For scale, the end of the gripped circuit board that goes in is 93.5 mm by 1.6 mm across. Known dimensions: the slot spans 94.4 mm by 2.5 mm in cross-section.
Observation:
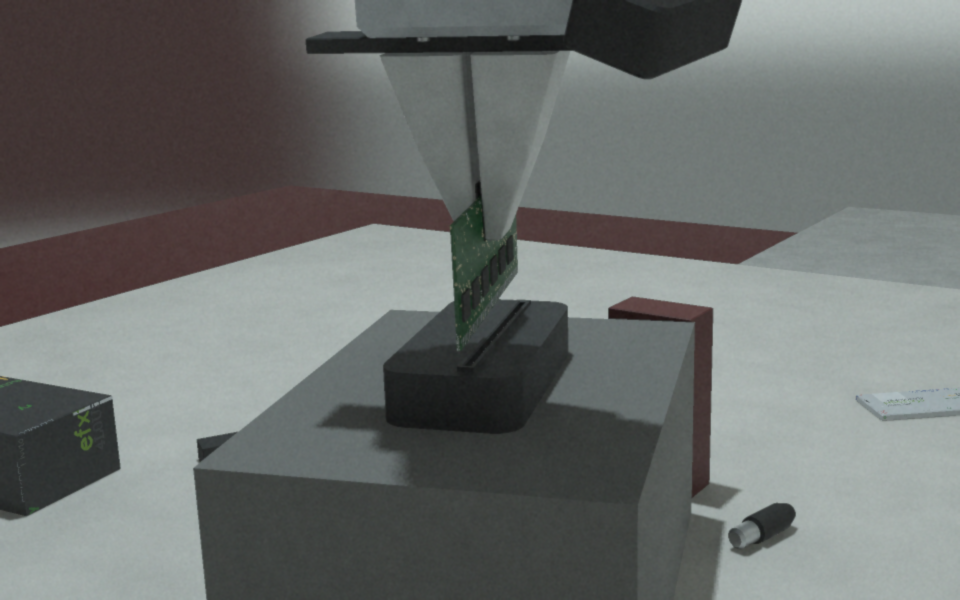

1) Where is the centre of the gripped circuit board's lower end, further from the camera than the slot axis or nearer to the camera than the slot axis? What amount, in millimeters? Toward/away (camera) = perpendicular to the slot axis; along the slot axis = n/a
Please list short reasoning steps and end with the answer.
Bottom at x=490, y=308, slot at x=497, y=330
Gap along the axis ≈ 11.6 mm
Pushed straight in, it lands at x=491, y=335
Its miss has a component of 5.6 px nearer to the camera
Scale that way ≈ 0.7 px/mm
Offset = 5.6 / 0.7 = 8.0 mm
Answer: nearer, 8.0 mm

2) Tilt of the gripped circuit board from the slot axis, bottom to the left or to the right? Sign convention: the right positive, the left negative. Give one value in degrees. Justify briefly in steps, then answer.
Bottom at x=490, y=308
20 mm back along its center line: x=488, y=261
If it were straight, that would be at x=488, y=260
The difference has a component of 0.8 px to the left
At about 2.5 px/mm, that's 0.8 / 2.5 = 0.3 mm
Its top leans asin(0.3 / 20) = 1° that way, so its bottom points to the right
Answer: +1

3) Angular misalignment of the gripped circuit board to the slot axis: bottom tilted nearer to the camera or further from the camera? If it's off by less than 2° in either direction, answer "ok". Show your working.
If it were straight, the gripped circuit board would be seen about 75° from end-on
It's seen about 70° from end-on
Its top leans 75 - 70 = 5° nearer to the camera, so its bottom points further from the camera
Answer: further
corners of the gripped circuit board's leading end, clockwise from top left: x=513, y=274, x=517, y=274, x=462, y=349, x=458, y=348
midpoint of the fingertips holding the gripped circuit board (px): x=486, y=235
